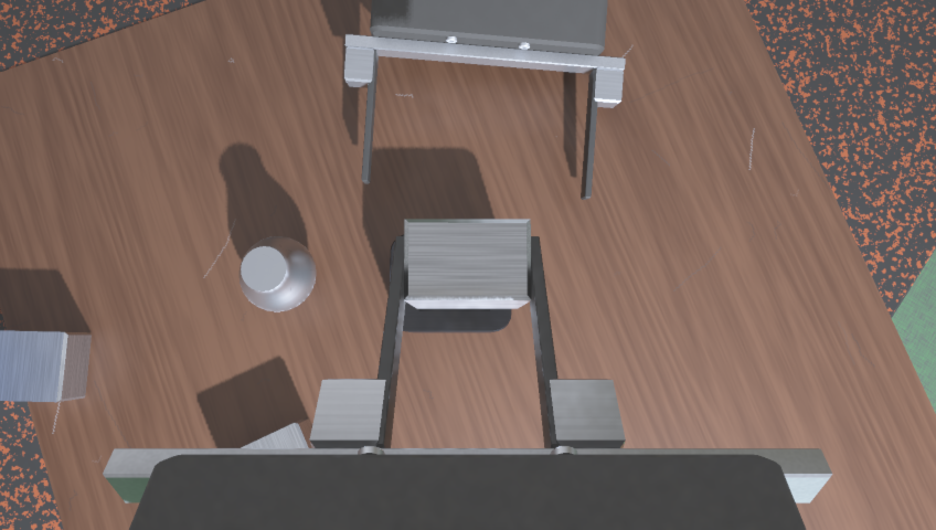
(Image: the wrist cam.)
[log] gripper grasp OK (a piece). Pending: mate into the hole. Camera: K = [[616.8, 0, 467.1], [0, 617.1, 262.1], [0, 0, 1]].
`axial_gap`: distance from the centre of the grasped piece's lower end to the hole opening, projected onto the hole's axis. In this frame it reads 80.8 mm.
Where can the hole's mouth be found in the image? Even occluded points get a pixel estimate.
(454, 287)
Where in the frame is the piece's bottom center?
(467, 276)
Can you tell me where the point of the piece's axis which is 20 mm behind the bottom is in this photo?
(467, 269)
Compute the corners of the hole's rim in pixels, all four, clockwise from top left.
(419, 264), (490, 264), (490, 310), (418, 310)
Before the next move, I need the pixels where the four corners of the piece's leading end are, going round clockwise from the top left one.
(421, 248), (512, 248), (513, 305), (421, 305)
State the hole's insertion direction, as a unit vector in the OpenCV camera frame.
[0.00, 0.12, 0.99]
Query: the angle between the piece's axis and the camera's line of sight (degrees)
6°
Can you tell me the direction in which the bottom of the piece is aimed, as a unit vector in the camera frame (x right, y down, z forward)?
[0.00, 0.12, 0.99]
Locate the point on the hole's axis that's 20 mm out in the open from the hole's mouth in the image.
(453, 283)
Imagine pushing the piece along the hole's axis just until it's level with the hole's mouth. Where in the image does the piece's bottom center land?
(467, 295)
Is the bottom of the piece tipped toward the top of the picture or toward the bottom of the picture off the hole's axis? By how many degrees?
0°
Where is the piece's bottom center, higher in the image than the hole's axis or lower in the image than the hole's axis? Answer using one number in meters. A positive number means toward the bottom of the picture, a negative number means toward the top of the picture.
0.0034
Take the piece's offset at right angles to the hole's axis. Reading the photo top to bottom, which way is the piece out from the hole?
Toward the bottom
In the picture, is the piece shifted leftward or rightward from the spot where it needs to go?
It's shifted rightward.
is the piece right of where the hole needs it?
yes
